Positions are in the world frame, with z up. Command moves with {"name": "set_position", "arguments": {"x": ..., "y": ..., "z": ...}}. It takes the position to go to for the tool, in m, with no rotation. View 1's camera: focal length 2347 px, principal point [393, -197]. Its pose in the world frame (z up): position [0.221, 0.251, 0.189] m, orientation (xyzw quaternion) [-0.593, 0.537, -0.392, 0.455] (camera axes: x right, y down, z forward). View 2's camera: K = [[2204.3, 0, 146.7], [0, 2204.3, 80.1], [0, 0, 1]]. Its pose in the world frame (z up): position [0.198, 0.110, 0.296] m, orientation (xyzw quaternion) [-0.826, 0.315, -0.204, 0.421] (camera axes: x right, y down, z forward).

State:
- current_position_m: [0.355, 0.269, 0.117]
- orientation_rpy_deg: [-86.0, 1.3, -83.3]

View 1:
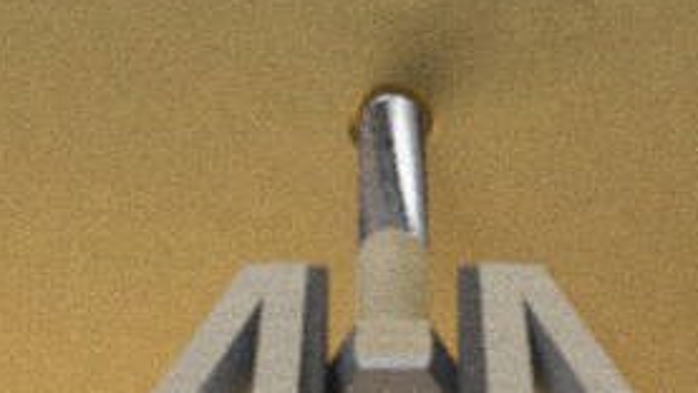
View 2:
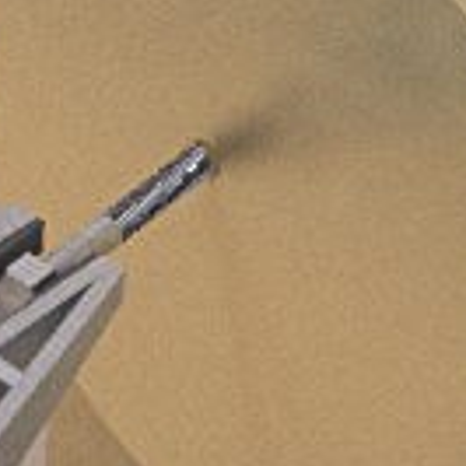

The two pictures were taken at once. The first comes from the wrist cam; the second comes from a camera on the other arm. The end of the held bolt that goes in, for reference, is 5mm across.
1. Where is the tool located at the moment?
[0.355, 0.269, 0.117]

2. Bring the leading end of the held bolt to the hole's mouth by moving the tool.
{"name": "set_position", "arguments": {"x": 0.355, "y": 0.269, "z": 0.117}}
